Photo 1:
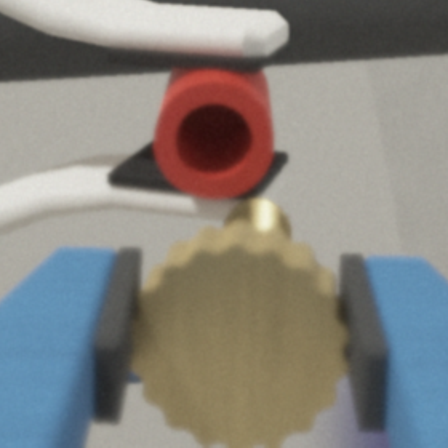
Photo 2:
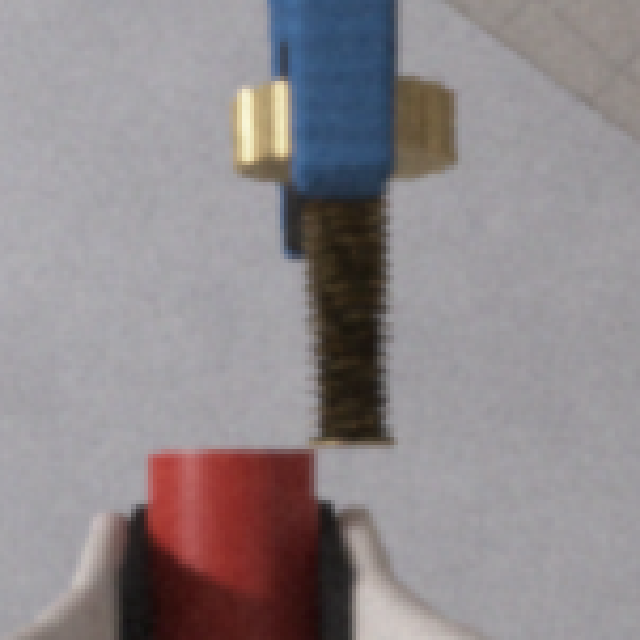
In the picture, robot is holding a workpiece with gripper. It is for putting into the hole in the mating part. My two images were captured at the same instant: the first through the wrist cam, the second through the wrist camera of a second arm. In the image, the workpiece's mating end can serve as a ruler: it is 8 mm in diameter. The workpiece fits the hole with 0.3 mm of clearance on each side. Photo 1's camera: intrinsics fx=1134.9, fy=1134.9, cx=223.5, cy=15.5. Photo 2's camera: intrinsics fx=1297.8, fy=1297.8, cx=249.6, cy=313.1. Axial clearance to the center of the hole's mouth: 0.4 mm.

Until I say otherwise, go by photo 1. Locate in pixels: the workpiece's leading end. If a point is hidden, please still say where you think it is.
[257, 231]
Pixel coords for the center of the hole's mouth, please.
[214, 141]
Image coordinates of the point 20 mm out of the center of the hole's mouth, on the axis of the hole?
[209, 198]
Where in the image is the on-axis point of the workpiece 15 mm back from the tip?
[248, 283]
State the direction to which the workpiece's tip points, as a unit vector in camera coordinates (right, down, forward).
[0.09, -0.16, 0.98]
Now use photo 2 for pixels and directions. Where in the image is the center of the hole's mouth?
[231, 452]
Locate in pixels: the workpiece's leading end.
[352, 446]
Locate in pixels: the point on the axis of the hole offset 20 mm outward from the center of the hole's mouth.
[226, 209]
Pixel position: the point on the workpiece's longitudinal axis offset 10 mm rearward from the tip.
[348, 328]
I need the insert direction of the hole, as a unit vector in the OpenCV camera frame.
[0.02, 0.99, -0.13]
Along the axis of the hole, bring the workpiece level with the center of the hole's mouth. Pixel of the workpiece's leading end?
[352, 450]
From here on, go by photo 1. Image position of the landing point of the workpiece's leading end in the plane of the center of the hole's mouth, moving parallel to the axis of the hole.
[257, 229]
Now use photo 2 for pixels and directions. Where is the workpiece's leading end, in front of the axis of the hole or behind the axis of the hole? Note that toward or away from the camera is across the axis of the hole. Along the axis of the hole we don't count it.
behind
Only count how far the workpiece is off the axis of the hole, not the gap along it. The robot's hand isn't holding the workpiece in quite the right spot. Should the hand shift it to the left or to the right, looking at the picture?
It should shift it to the left.
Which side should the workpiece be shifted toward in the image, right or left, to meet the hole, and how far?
Left, 10.0 mm
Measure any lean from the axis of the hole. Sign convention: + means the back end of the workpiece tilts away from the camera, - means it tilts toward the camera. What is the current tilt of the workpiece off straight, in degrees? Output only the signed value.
-4
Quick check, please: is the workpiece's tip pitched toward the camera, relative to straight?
No
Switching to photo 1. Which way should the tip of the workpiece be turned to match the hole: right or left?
Left
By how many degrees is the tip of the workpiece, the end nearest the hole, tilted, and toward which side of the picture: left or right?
4° to the right
